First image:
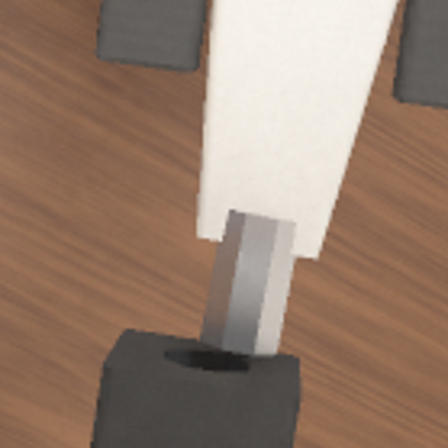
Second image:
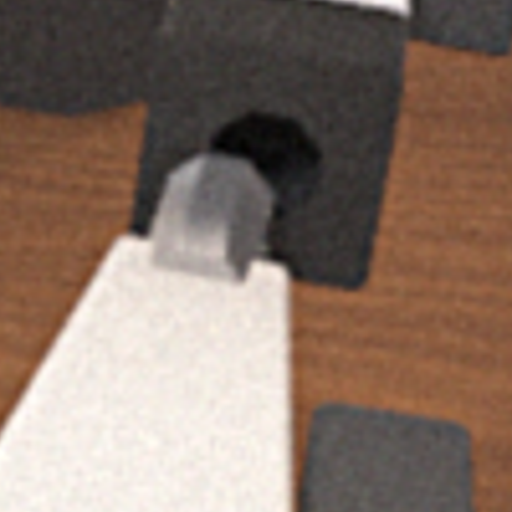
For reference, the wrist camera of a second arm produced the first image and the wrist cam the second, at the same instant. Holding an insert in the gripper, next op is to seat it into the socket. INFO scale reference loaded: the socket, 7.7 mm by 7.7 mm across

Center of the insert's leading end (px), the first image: (238, 346)
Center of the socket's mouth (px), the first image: (207, 360)
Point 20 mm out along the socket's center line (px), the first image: (241, 140)
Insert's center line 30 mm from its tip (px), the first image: (298, 23)
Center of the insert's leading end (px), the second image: (219, 201)
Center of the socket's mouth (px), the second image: (263, 164)
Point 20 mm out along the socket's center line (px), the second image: (235, 328)
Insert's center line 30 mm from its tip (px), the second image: (143, 485)
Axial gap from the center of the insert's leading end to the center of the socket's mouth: 1.2 mm
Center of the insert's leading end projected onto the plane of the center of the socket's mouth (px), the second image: (221, 193)
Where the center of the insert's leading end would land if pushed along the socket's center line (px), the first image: (236, 358)

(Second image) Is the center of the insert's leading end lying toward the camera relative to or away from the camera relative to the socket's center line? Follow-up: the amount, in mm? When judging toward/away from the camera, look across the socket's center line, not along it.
Away, 2.7 mm

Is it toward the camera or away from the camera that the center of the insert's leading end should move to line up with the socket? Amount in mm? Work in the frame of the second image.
Toward, 2.7 mm

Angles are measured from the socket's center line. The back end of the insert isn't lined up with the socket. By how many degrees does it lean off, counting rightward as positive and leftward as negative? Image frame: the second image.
-1.7°

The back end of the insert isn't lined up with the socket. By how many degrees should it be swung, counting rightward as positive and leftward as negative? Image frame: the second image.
+1.7°

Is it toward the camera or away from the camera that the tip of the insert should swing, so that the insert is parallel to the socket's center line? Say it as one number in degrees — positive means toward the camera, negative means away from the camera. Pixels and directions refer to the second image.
-1.2

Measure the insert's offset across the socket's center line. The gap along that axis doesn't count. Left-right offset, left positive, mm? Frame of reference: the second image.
2.5 mm

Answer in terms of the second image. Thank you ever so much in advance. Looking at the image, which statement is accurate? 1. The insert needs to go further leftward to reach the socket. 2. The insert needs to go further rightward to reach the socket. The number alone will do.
2
